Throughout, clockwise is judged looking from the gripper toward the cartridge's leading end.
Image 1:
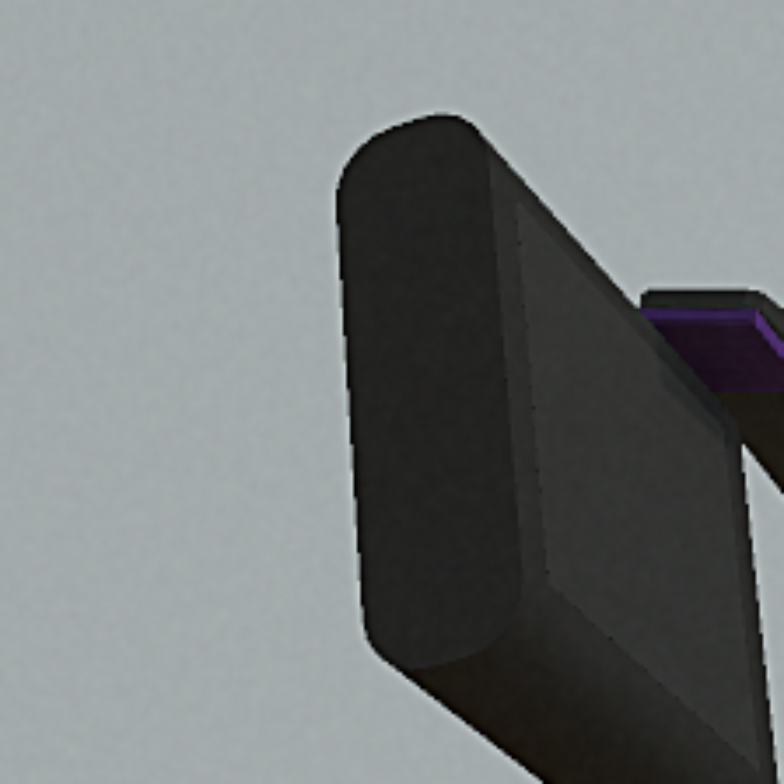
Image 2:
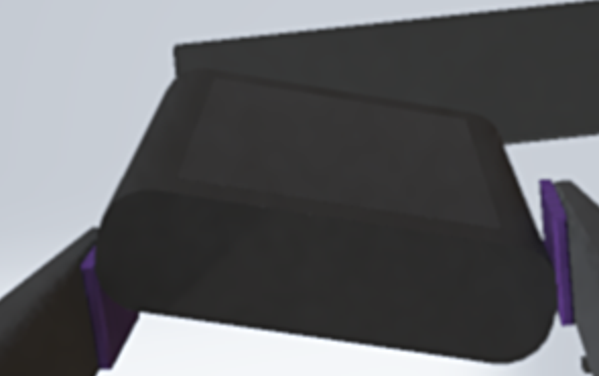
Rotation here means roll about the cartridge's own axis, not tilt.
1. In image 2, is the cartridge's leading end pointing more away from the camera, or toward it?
Away
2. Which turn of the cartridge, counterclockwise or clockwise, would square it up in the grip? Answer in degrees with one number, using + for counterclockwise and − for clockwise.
16
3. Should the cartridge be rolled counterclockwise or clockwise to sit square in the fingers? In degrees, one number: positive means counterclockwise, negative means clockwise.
16
